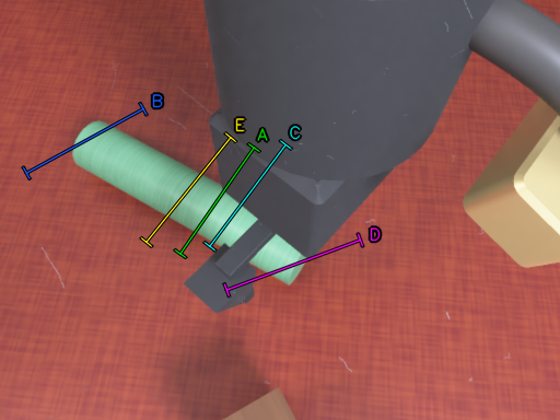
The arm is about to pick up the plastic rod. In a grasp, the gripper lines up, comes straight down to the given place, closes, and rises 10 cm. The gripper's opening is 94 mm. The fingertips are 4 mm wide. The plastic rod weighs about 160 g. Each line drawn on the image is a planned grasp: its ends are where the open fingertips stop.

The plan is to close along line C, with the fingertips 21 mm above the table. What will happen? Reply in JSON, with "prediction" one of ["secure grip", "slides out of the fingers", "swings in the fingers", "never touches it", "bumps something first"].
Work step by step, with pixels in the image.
Open fingertips: [209, 246] and [285, 144]
Way in: clear.
The fingers overlap it by 16 mm from their tips.
Width at the pads: 36 mm
Once gripped, the pads press on it about 10° from head-on.
Weight: about 160 g
Center of mass: [191, 199], 32 mm horizontally from the middle of where it's gripped
The pads can hold that.
Answer: {"prediction": "secure grip"}
